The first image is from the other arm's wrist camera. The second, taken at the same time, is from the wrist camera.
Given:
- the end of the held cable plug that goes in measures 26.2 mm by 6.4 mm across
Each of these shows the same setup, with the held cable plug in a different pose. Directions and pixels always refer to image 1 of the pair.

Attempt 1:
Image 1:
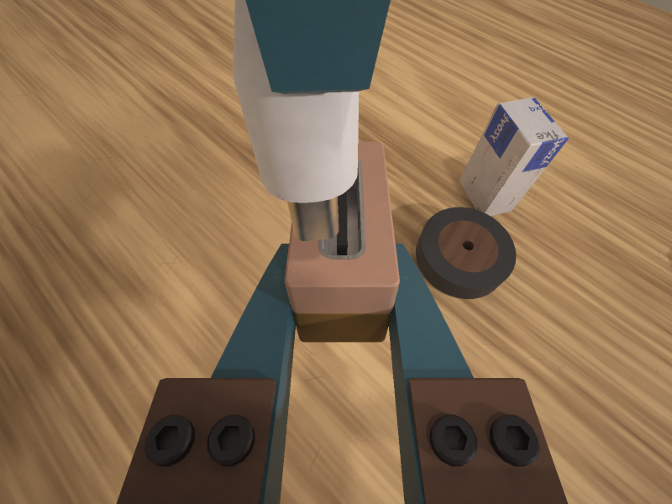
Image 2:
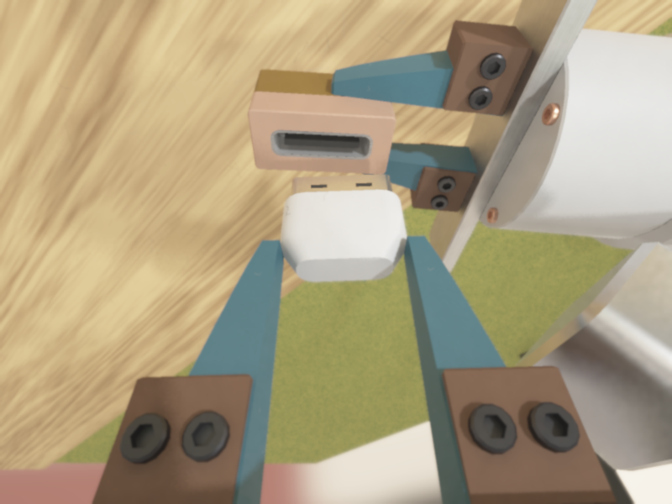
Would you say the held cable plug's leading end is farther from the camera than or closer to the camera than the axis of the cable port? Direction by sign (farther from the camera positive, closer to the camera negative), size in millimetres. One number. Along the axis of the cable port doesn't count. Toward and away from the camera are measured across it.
-5.2
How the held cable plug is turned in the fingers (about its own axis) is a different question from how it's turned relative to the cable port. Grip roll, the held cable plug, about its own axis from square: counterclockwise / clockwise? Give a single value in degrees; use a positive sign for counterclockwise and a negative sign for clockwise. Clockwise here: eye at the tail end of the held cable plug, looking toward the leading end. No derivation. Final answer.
0.0
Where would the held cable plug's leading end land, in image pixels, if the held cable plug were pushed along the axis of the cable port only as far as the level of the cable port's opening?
x=316, y=221

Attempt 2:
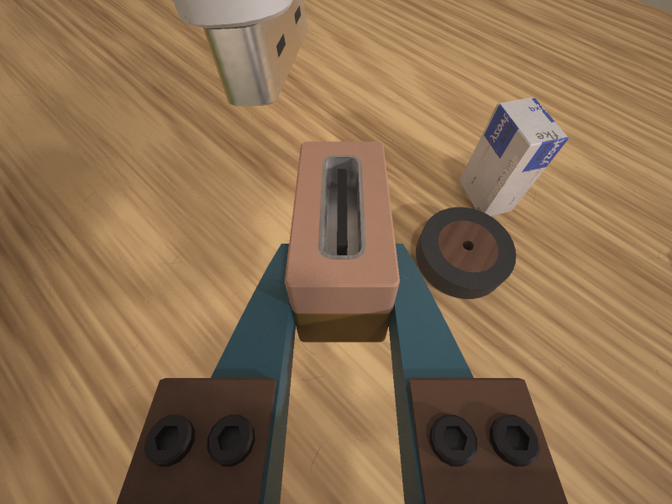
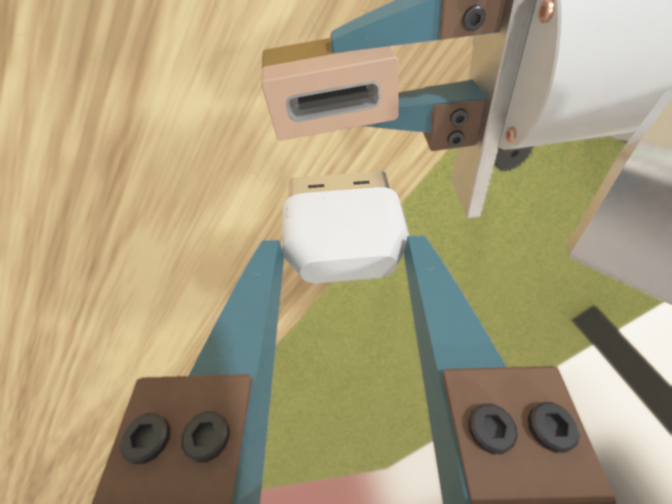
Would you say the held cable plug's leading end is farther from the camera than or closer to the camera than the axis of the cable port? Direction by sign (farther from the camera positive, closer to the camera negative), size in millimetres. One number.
4.4
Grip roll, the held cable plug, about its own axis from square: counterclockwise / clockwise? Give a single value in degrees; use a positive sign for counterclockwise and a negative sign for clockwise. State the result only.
-0.4
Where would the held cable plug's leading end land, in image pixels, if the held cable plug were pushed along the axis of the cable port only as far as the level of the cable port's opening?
x=293, y=188

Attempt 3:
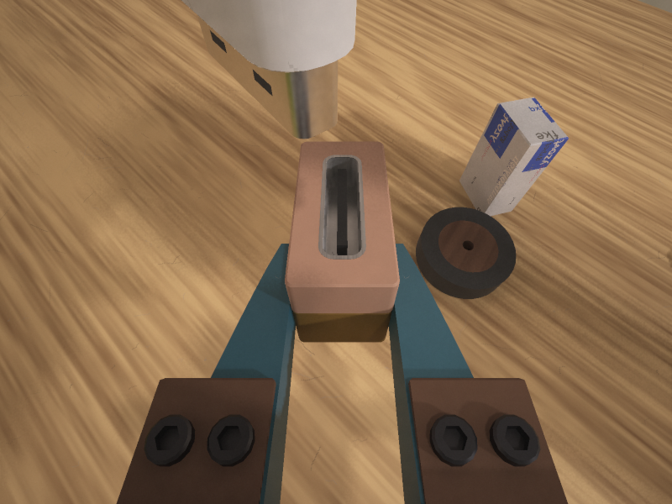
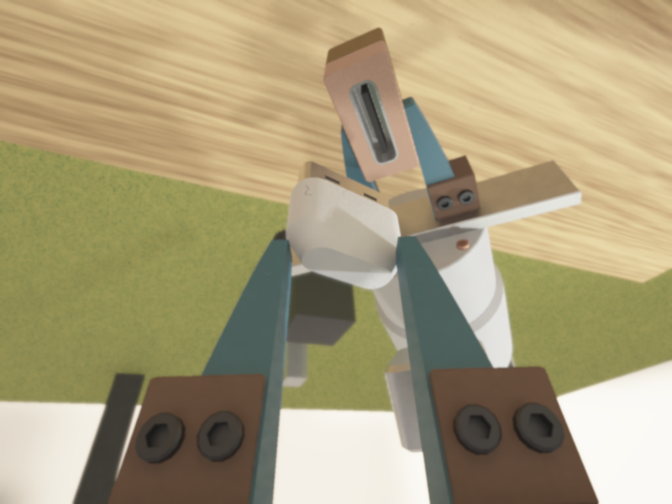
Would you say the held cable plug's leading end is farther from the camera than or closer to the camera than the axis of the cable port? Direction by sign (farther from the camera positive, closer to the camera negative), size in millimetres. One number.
-0.5
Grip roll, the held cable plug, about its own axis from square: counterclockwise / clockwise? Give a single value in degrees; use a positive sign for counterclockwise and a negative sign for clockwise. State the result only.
-31.9
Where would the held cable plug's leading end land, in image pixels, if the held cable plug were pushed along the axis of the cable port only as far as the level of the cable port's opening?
x=288, y=206

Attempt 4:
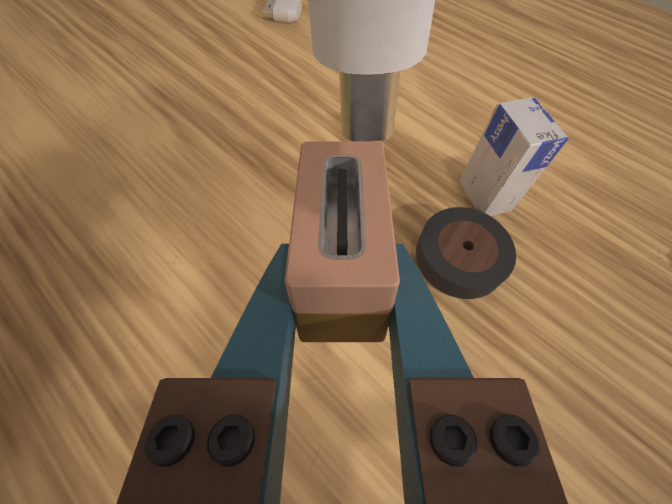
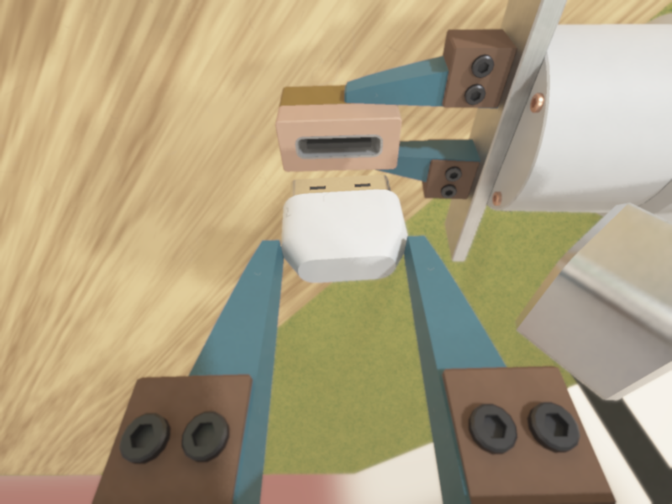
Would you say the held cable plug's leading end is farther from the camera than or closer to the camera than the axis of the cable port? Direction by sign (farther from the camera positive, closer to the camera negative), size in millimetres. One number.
0.2
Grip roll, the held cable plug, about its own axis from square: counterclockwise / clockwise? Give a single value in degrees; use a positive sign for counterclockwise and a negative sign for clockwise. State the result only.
0.0
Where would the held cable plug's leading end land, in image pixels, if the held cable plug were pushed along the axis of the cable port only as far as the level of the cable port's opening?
x=358, y=200
